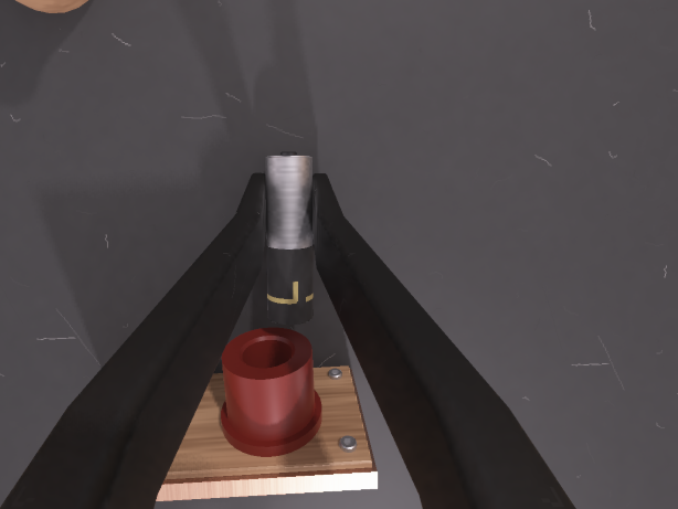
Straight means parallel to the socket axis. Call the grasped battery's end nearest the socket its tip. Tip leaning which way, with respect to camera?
Toward the camera.

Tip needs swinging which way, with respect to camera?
Away from the camera.

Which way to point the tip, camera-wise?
Away from the camera.

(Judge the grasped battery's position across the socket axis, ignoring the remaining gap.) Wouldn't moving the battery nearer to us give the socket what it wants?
Yes

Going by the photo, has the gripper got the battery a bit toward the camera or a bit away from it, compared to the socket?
A bit away from the camera, 8.2 mm.

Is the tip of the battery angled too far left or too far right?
Too far left

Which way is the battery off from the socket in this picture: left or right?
right
